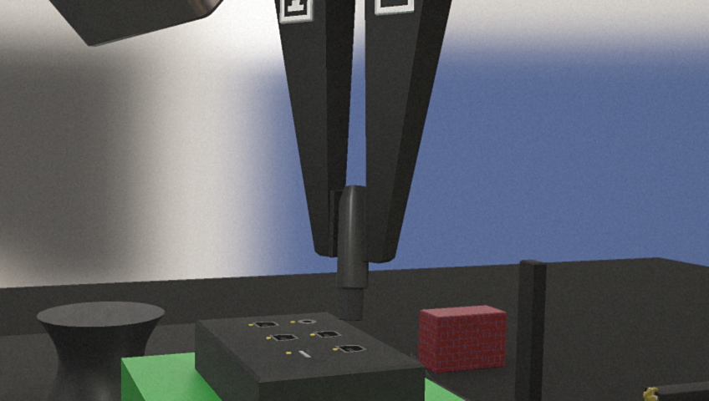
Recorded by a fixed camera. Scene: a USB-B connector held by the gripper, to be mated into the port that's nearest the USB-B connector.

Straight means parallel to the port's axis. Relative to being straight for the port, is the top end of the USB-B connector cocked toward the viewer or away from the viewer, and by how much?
Away from the viewer, 10°
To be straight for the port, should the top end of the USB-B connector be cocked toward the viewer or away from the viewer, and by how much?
Toward the viewer, 10°
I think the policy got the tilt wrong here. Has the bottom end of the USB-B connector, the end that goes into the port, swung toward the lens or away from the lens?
toward
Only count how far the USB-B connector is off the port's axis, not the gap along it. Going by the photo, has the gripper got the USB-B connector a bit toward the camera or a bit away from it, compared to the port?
A bit toward the camera, 5.3 mm.
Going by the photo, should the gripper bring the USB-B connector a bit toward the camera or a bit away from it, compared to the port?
A bit away from the camera, 5.3 mm.
